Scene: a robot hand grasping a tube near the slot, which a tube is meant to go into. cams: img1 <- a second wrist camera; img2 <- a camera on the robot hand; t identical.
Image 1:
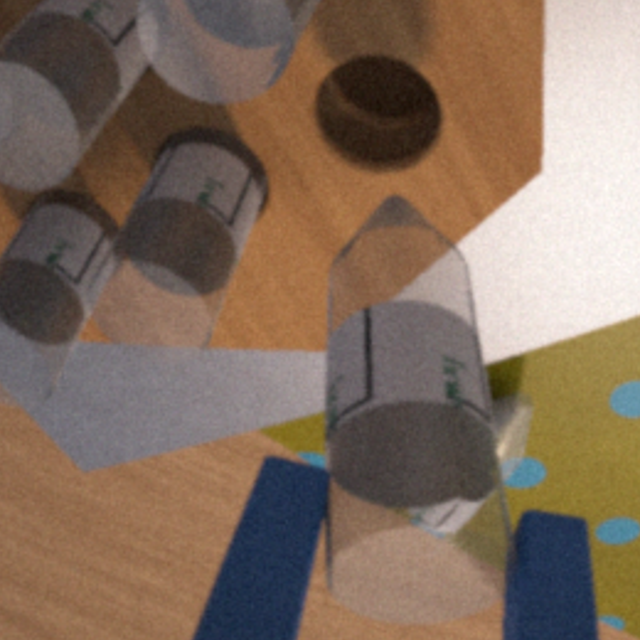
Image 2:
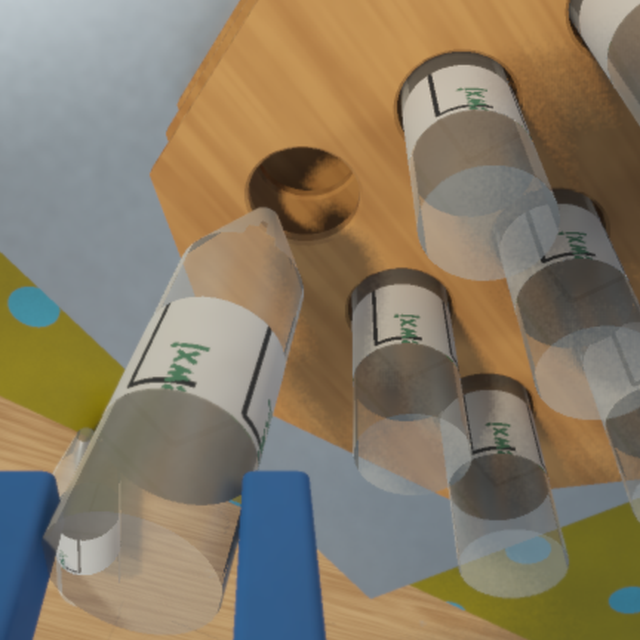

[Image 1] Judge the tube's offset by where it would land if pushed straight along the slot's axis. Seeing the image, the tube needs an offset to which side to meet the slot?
The left
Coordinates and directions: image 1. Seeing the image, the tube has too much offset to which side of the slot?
The right
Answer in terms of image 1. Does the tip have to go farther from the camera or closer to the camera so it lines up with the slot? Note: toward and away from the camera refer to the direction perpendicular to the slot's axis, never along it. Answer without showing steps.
Closer
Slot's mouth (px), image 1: [376, 116]
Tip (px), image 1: [395, 207]
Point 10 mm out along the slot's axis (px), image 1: [369, 145]
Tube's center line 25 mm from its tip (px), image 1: [401, 311]
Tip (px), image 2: [265, 219]
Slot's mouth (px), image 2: [303, 197]
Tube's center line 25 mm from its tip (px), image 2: [230, 310]
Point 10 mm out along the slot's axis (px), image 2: [301, 226]
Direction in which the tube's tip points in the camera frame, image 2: [0.19, -0.46, 0.87]
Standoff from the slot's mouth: 0.017 m
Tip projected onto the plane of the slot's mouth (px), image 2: [272, 169]
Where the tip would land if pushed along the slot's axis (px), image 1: [405, 153]
